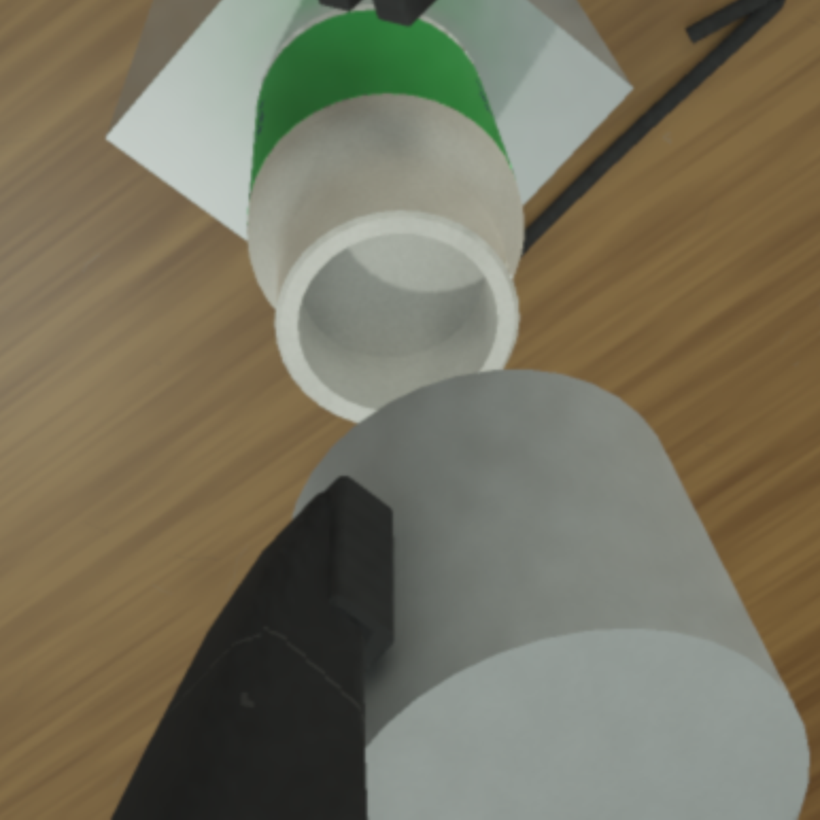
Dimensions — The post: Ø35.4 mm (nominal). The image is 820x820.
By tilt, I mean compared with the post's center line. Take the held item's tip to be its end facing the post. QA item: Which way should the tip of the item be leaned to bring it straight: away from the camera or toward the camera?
The tip should be leaned 6° away from the camera.
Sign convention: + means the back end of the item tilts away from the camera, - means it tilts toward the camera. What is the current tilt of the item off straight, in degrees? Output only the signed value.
+6
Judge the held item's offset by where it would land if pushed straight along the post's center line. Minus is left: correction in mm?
-6 mm
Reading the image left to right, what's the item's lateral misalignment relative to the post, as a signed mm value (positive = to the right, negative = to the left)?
+6 mm
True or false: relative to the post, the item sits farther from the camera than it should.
False
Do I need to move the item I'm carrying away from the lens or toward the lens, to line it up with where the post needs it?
I need to move it away from the lens.
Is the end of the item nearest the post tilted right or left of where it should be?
left
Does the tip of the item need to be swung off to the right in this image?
Yes.
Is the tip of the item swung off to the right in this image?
No.
